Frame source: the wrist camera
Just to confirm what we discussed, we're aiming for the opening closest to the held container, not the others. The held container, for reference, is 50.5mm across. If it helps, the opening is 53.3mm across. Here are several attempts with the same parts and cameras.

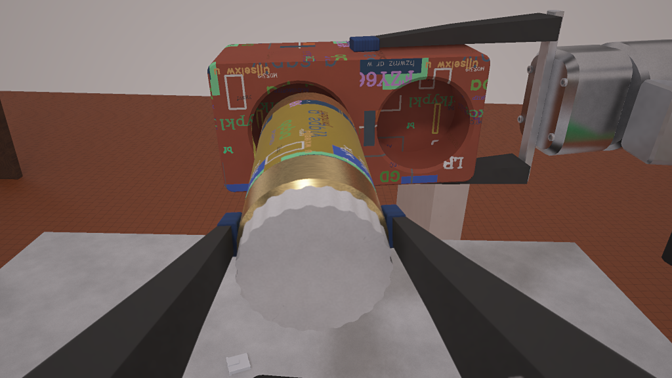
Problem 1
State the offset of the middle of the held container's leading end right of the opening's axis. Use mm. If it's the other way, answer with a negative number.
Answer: 5

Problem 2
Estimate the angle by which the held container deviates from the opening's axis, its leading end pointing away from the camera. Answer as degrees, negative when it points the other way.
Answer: 0
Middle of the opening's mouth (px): [300, 132]

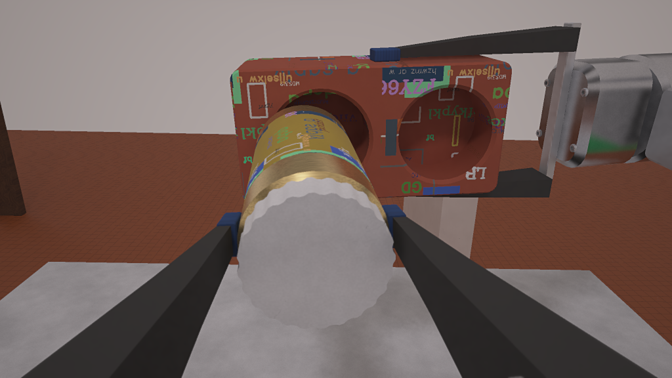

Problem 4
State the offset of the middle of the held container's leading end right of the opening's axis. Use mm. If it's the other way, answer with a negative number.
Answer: -10

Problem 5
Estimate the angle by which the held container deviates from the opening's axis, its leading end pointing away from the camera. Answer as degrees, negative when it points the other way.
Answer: 0
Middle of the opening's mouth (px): [321, 141]

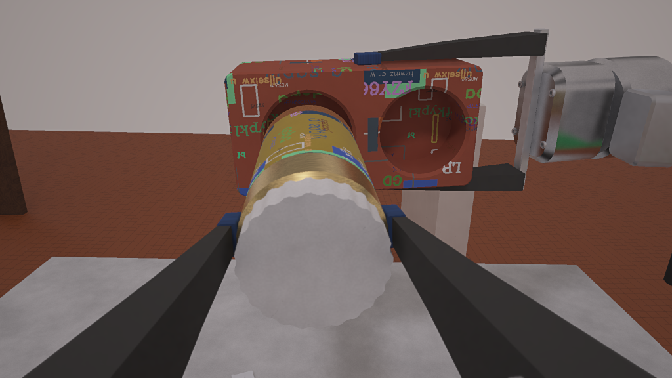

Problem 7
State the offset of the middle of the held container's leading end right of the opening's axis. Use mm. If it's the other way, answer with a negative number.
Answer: 0

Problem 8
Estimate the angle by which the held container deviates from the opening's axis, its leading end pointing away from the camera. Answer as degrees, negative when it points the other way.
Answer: 0
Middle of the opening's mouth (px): [308, 138]

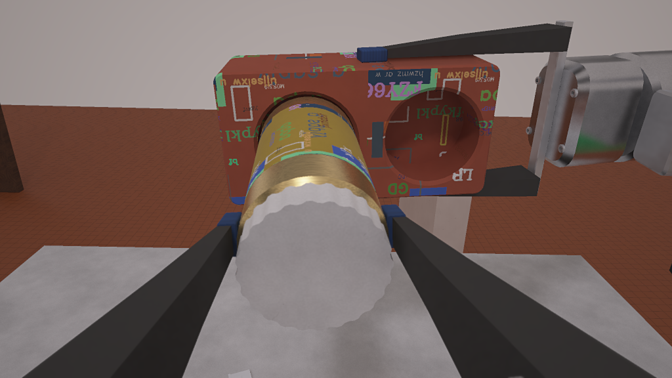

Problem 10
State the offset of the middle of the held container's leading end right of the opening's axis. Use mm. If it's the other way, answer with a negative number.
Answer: 1

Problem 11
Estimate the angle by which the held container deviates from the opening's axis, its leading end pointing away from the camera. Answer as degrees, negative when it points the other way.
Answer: 0
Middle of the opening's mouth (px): [307, 144]

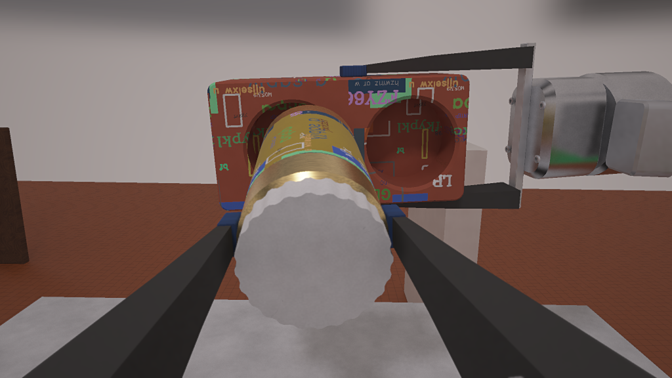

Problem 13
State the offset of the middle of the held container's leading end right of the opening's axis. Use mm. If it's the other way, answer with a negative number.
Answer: 9

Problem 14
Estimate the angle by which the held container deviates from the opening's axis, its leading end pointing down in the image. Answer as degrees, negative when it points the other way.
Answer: -7
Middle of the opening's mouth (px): [293, 149]

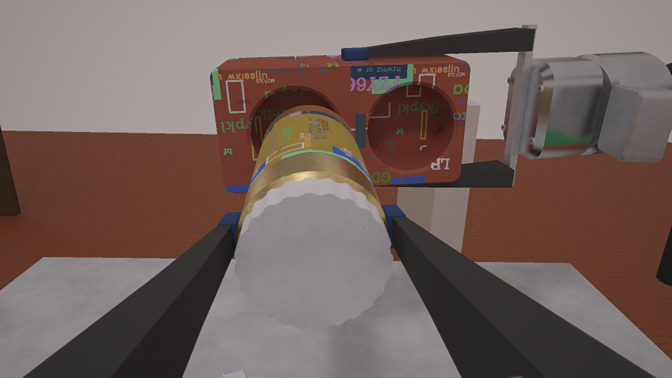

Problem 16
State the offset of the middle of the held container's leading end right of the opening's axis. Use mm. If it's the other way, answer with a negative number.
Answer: 7

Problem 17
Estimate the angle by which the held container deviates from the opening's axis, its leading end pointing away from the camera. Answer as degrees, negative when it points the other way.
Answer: 0
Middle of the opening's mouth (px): [295, 134]

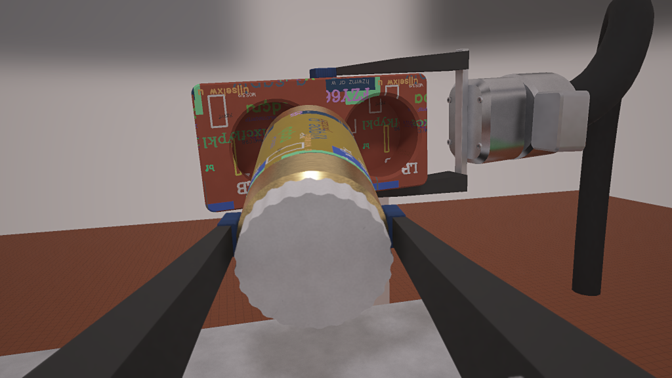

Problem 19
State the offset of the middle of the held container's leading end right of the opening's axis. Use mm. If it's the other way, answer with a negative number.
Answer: 12

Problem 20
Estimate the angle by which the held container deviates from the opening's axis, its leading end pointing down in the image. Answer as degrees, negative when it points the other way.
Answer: -11
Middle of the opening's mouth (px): [277, 146]
